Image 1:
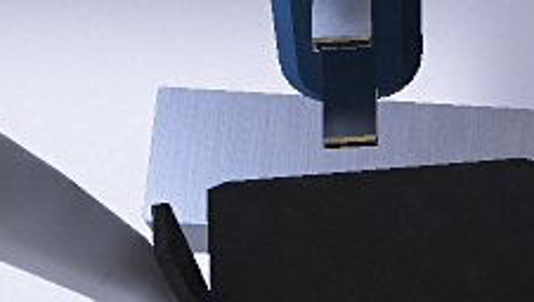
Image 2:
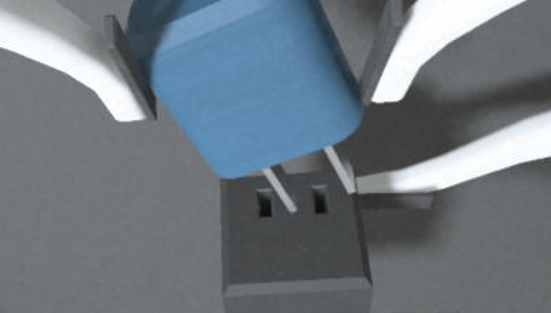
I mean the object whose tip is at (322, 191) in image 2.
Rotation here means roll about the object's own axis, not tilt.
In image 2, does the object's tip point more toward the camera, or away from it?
Away
